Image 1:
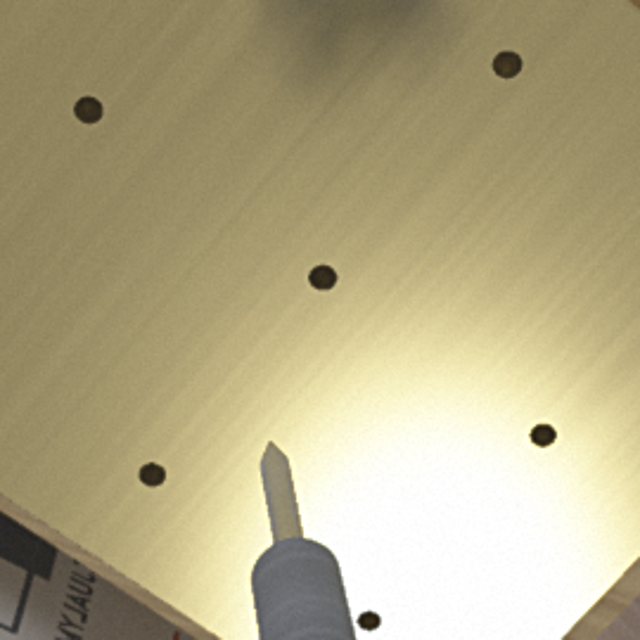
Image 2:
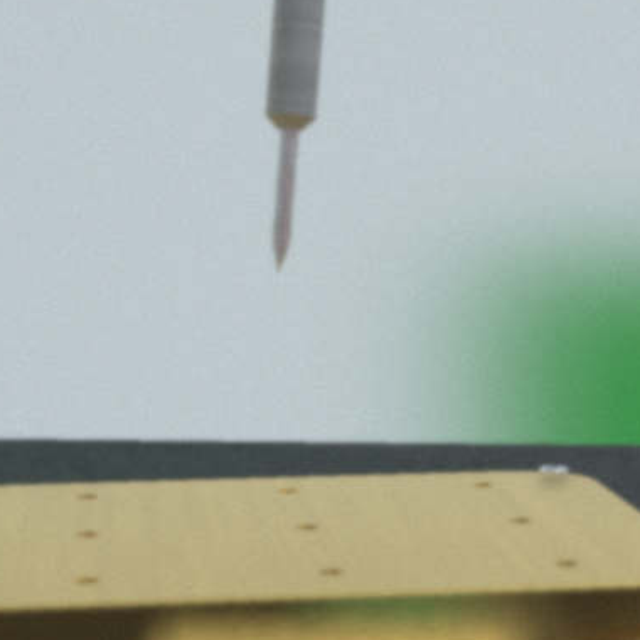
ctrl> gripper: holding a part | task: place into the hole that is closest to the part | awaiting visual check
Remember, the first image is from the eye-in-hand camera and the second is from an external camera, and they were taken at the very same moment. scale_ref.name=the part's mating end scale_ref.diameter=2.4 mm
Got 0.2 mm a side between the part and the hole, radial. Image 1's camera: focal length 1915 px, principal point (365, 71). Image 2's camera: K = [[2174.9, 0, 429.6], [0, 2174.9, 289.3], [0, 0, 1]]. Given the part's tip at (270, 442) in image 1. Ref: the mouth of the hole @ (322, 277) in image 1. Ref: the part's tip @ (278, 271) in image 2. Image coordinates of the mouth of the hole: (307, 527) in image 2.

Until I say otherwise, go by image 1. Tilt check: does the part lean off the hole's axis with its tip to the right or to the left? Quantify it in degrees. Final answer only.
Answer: Left, 7.9°

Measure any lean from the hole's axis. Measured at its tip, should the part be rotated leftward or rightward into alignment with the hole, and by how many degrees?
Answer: Rightward, 7.9°

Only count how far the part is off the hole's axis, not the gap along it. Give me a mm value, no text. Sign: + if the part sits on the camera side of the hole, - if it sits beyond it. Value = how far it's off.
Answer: 1.0

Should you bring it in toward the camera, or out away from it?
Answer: Out away from it

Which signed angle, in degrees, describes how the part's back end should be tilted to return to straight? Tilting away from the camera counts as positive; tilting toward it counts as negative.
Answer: +2.1°

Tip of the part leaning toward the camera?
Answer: No

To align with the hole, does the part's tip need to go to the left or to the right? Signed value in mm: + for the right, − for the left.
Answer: +3.6
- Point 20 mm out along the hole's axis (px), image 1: (318, 377)
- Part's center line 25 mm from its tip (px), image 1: (304, 621)
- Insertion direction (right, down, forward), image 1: [0.00, -0.33, 0.94]
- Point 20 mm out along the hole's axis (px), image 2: (306, 372)
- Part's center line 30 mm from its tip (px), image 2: (296, 35)
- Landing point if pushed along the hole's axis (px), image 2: (281, 530)
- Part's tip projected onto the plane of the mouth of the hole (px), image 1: (286, 266)

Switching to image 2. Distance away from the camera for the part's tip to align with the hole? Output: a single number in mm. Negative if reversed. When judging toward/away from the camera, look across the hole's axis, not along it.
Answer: +1.5

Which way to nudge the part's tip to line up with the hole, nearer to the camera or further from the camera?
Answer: Further

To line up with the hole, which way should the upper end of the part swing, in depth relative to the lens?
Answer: Toward the lens
